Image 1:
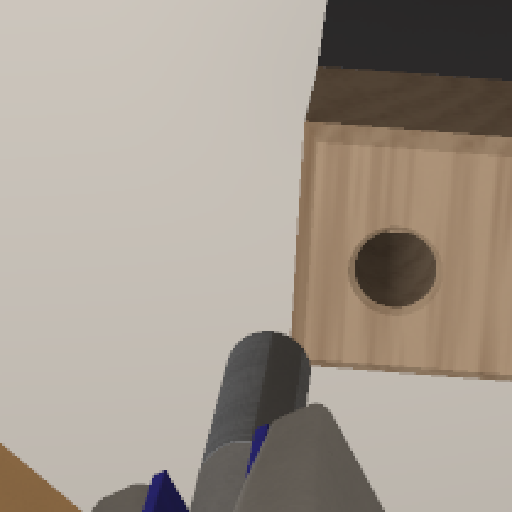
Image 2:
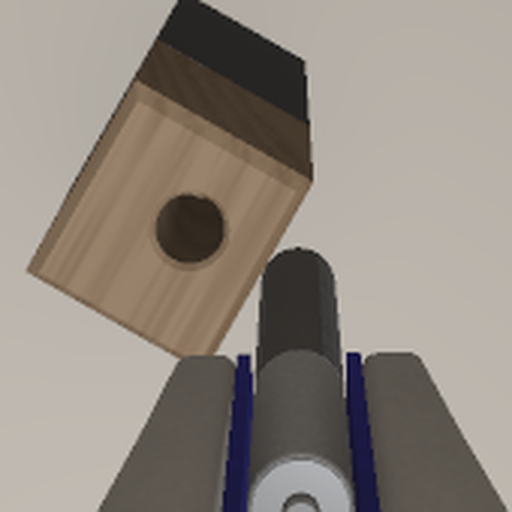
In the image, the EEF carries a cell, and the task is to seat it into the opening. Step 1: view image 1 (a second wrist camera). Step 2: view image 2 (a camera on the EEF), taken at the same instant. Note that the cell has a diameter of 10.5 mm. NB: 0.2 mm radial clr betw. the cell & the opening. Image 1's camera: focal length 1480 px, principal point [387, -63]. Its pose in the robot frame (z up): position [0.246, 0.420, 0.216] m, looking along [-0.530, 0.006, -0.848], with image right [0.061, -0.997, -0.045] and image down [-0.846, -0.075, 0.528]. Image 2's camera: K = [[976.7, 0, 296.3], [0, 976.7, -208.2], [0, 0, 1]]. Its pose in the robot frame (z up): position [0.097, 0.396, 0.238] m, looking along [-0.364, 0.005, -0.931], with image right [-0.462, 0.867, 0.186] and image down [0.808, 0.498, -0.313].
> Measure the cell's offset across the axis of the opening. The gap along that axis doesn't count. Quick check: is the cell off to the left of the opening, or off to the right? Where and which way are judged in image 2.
It's off to the right.

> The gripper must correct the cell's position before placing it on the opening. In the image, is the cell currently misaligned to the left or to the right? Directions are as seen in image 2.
To the right

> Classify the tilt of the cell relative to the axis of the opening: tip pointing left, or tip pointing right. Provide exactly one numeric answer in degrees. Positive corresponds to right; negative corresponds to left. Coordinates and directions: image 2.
0
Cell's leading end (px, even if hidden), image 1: [268, 368]
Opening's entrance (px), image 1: [395, 271]
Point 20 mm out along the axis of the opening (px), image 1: [393, 340]
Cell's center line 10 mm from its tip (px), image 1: [260, 409]
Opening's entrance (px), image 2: [189, 230]
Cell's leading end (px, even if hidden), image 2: [298, 283]
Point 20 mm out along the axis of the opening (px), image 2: [174, 296]
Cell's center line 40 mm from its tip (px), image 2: [300, 480]
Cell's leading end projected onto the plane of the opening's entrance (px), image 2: [296, 236]
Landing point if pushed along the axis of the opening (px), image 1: [279, 315]

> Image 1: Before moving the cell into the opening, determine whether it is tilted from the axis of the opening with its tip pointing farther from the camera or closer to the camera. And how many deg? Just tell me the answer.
0°
